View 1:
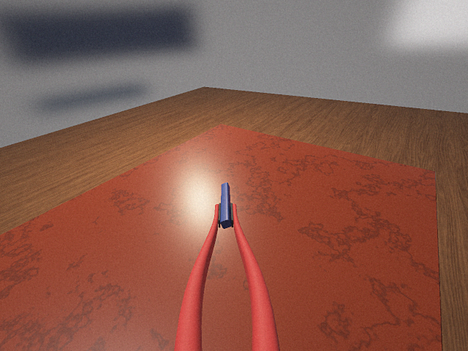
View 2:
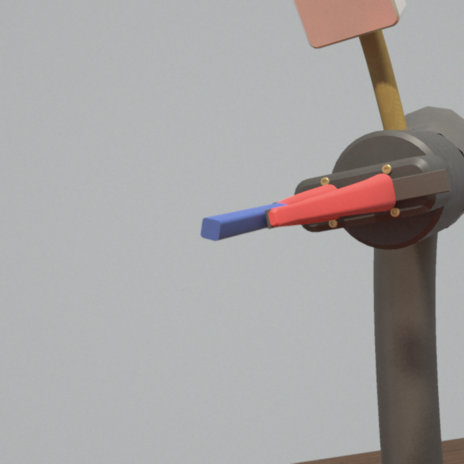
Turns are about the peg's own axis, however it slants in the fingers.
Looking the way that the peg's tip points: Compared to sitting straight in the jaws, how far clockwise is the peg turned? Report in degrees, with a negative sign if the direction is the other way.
-22
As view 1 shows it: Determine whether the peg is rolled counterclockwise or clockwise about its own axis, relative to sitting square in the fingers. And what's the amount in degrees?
counterclockwise, 22 degrees
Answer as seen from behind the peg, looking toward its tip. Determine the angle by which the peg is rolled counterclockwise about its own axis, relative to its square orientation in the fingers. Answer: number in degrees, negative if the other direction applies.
22
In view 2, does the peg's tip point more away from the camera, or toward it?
toward
